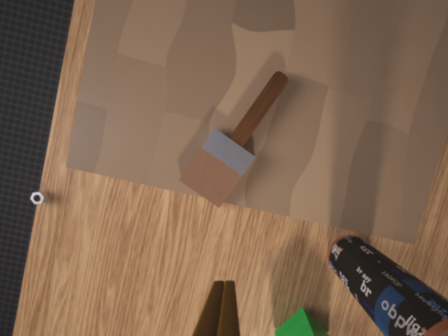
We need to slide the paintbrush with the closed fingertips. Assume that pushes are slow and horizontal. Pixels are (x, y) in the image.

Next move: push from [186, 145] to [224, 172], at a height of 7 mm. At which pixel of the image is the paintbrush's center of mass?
[232, 148]

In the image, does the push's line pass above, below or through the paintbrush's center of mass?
Below it

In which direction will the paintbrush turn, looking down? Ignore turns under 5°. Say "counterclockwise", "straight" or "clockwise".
counterclockwise
